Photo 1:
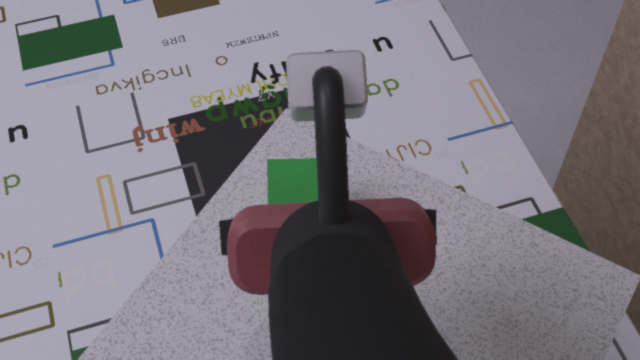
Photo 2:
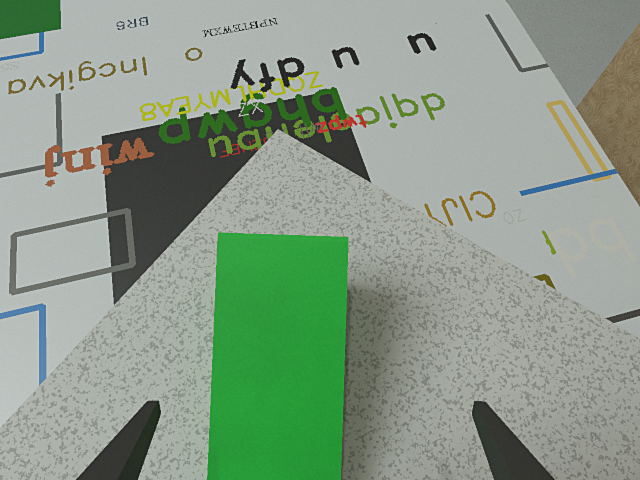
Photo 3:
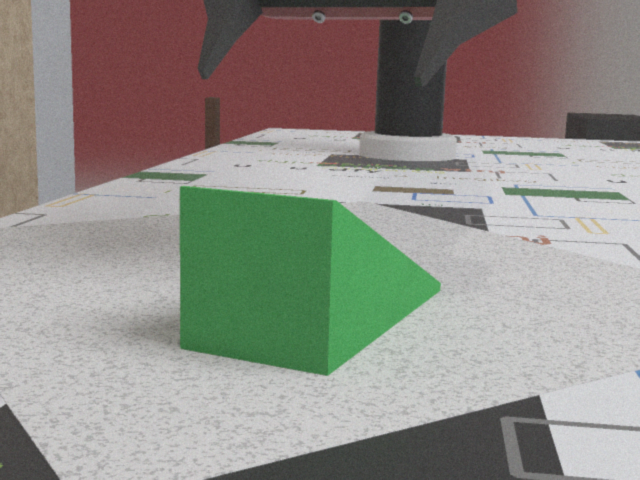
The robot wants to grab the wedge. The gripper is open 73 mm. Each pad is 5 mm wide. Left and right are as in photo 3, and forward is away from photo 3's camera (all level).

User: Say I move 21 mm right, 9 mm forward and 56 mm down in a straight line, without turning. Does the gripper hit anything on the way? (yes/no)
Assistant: no
